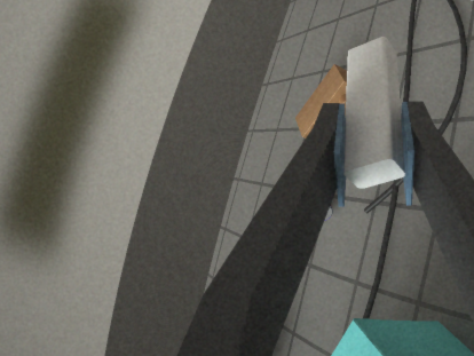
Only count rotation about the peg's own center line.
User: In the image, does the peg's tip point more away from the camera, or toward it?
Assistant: Away
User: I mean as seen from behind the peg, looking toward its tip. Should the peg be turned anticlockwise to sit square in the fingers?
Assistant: No
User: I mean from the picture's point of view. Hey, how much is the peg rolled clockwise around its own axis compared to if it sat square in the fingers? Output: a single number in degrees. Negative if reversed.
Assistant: -27
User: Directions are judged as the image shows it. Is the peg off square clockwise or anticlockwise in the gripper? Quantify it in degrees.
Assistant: Anticlockwise, 27°
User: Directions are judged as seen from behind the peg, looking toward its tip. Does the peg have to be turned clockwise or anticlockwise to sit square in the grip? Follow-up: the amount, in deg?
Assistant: Clockwise, 27°
